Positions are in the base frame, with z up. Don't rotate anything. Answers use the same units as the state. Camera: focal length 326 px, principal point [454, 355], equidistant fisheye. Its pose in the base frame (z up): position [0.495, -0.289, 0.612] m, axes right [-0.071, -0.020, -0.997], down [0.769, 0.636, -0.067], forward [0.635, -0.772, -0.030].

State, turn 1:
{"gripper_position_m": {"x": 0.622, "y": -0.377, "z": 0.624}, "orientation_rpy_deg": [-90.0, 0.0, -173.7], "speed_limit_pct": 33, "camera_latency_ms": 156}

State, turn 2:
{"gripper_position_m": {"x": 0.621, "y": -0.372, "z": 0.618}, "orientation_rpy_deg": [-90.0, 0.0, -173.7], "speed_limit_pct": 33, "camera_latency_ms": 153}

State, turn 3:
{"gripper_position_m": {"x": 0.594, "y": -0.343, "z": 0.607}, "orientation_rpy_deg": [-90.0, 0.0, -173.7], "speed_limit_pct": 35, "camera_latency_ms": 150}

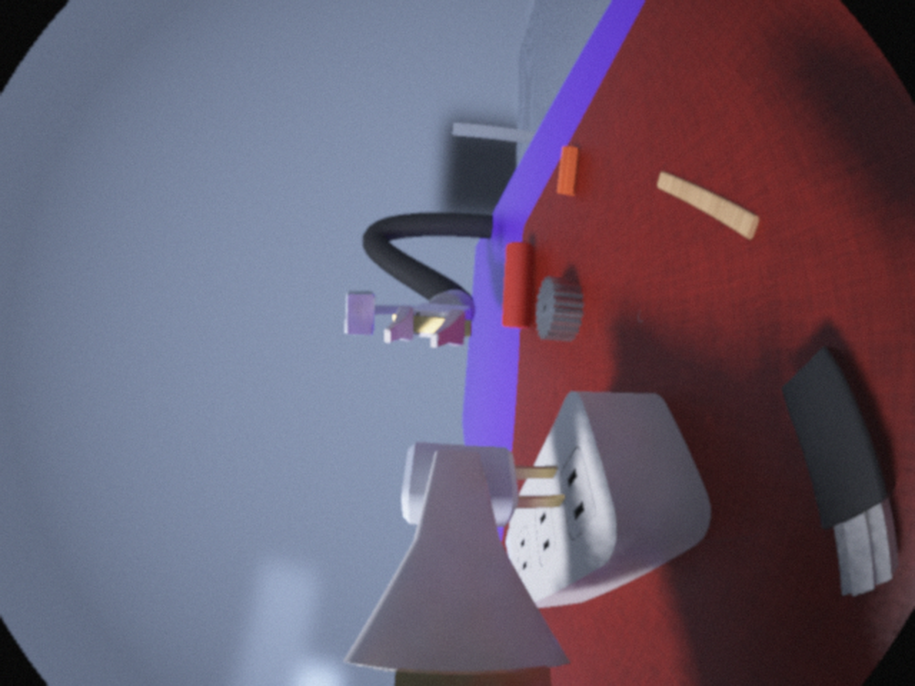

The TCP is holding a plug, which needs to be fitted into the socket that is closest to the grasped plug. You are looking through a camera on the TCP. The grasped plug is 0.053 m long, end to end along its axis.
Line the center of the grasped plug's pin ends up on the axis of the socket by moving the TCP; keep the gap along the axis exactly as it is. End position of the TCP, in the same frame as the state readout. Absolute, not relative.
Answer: {"x": 0.589, "y": -0.337, "z": 0.607}
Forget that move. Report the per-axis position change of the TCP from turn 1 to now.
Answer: {"x": -0.028, "y": 0.034, "z": -0.017}
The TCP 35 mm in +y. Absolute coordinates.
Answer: {"x": 0.594, "y": -0.308, "z": 0.607}
